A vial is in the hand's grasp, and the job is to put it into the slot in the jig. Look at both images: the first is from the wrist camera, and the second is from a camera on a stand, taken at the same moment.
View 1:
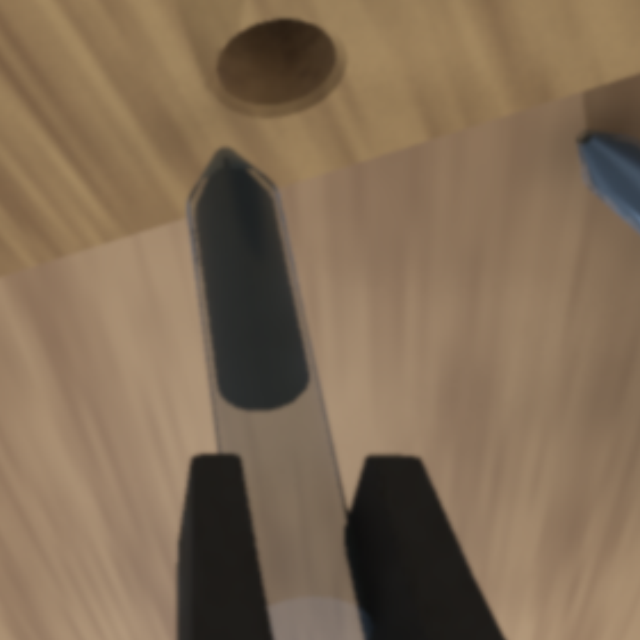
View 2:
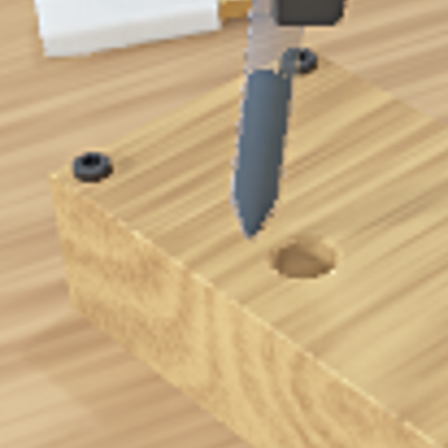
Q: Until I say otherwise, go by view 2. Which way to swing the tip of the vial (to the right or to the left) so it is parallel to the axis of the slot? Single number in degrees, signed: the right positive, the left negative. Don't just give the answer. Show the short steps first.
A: Tip at [249, 237]
30 mm back along its center line: [271, 70]
If it were straight, that would be at [232, 75]
The difference has a component of 39.1 px to the right
At about 6.7 px/mm, that's 39.1 / 6.7 = 5.8 mm
Its rear end leans asin(5.8 / 30) = 11° that way, so its tip points to the left
Answer: 11

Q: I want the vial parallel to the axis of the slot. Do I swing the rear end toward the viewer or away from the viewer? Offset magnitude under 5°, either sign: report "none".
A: none

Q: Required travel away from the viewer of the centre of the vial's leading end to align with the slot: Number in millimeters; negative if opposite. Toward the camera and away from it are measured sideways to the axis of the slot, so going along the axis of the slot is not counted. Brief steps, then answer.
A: View 2: tip at [249, 237], slot at [305, 256]
View 1: tip at [224, 155], slot at [277, 70]
Let g be the gap along the axis, d the offset away from view 2's camera, and s the offset to the right in view 2
s ≈ -8.4 mm
In view 2 it looks 3.7 mm out along the axis: 0.8 g + 0.6 d + 0.01 s = 3.7
In view 1 it looks -5.8 mm across the axis (right is positive): -0.92 d + 0.4 s = -5.8
Solving: g = 2.7 mm, d = 2.7 mm
Answer: -2.7
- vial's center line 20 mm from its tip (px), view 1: [250, 305]
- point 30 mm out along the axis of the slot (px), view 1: [324, 359]
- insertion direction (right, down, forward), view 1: [0.01, -0.81, 0.59]
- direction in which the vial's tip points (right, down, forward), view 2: [-0.11, 0.77, 0.62]
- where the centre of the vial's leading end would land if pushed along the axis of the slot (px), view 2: [251, 251]
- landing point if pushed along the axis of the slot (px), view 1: [222, 133]
